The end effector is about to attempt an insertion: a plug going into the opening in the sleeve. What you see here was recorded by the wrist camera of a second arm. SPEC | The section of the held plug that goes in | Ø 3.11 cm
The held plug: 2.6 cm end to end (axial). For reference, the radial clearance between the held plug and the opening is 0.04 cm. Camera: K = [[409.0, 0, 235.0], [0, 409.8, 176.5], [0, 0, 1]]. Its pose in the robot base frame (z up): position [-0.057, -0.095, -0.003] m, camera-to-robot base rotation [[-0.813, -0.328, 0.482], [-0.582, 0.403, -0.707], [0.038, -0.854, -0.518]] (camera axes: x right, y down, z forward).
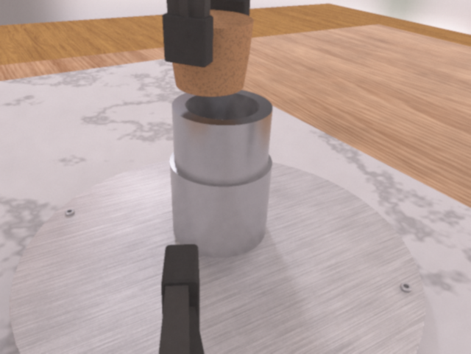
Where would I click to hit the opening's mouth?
(222, 104)
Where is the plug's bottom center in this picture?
(209, 83)
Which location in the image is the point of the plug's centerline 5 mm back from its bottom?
(210, 72)
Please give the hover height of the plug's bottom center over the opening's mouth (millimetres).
9.8 mm
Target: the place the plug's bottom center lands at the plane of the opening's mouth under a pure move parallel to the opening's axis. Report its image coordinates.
(209, 106)
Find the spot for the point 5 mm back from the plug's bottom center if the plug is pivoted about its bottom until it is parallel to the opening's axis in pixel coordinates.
(210, 71)
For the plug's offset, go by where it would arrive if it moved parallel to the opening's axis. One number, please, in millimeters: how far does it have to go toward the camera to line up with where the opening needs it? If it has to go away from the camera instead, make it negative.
-2.2 mm
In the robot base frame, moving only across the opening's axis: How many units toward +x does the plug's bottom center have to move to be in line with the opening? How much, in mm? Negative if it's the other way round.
-2.9
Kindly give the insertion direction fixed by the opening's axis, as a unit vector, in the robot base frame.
[0.00, 0.00, -1.00]
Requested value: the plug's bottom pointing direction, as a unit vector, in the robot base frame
[0.01, -0.02, -1.00]
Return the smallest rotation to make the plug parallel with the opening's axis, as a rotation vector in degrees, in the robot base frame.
[1, 1, 0]
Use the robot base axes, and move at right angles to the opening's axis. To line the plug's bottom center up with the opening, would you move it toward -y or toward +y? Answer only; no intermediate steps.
-y
